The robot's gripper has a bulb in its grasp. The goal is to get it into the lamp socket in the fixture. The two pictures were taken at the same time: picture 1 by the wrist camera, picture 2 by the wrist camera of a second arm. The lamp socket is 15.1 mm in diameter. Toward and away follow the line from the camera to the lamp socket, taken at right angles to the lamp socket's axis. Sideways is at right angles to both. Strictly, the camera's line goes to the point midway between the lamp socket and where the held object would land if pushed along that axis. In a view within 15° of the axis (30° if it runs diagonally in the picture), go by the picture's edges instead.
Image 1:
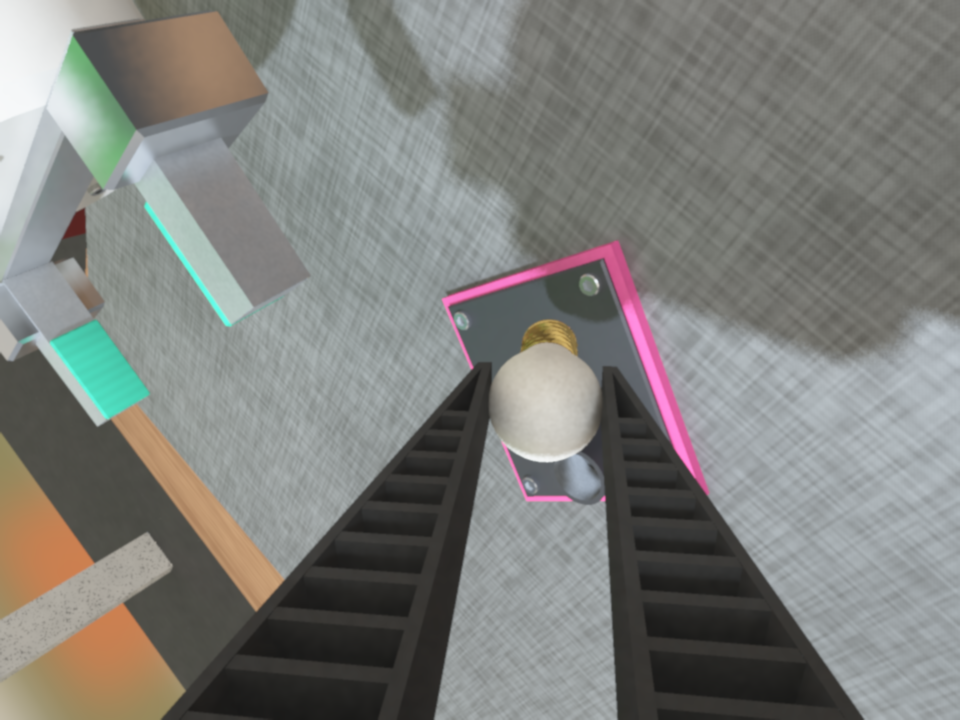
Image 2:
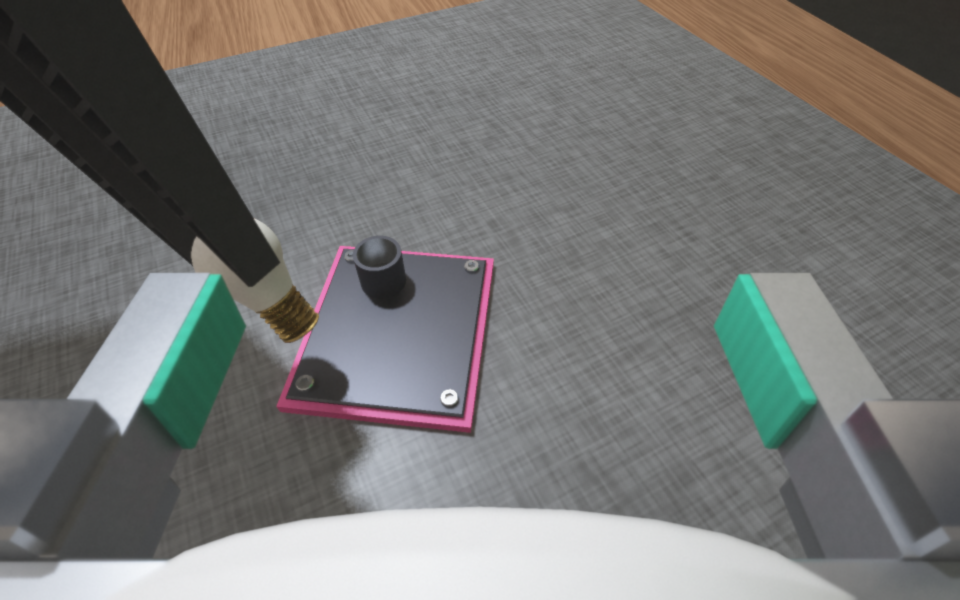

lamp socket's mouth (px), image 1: (576, 476)
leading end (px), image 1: (549, 343)
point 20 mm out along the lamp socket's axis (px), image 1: (537, 516)
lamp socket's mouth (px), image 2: (376, 252)
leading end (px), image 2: (301, 328)
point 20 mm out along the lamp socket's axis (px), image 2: (367, 212)
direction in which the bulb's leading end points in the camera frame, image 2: [0.44, 0.74, 0.51]
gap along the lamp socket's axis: 6.2 mm
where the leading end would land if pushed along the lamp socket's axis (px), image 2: (306, 339)
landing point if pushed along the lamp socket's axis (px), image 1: (562, 334)
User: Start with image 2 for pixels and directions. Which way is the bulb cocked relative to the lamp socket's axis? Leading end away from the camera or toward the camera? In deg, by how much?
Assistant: 25 deg toward
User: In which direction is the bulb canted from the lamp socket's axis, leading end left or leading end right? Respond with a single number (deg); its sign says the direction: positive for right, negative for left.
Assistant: 18
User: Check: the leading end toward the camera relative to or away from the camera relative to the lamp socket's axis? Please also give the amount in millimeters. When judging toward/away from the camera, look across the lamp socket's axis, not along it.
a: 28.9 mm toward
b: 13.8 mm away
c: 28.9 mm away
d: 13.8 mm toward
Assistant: a
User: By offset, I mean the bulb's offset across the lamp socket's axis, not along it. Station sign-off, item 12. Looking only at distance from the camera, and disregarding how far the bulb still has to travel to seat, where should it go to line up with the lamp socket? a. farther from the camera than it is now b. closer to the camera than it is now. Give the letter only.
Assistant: a
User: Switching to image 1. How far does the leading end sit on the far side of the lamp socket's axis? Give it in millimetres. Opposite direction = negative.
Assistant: -30.0
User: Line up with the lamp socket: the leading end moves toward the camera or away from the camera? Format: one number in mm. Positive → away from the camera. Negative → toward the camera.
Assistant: 30.0
